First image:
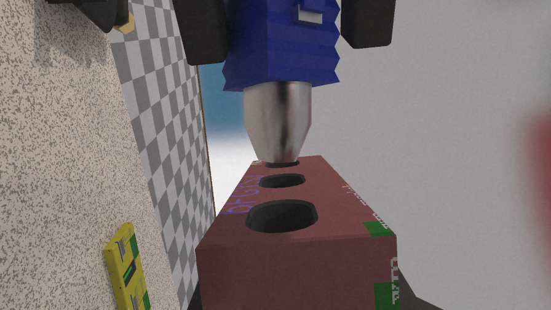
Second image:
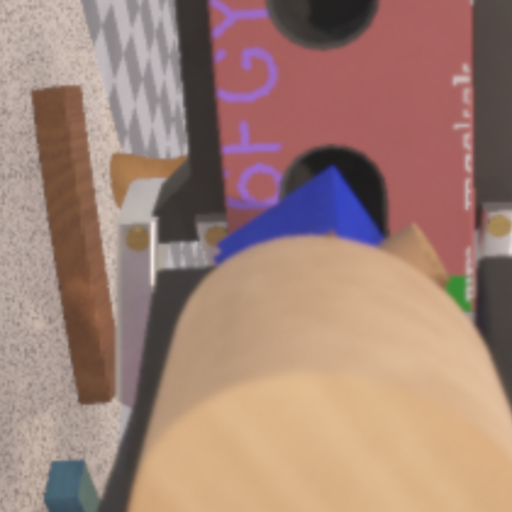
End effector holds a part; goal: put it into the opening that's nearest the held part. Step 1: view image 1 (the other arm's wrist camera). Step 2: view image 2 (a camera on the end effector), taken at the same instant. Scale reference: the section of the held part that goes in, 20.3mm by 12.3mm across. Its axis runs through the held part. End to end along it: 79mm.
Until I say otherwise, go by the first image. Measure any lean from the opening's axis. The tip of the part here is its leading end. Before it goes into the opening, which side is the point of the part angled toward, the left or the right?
It's angled toward the left.
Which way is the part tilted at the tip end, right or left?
Left
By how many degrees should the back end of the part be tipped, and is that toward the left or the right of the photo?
4°, toward the left.
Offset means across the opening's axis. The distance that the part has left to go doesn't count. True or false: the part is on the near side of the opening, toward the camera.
False
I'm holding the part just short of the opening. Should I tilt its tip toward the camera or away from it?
Away from the camera.
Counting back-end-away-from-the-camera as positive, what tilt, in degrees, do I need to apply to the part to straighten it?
-2 degrees
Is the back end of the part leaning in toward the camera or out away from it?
away
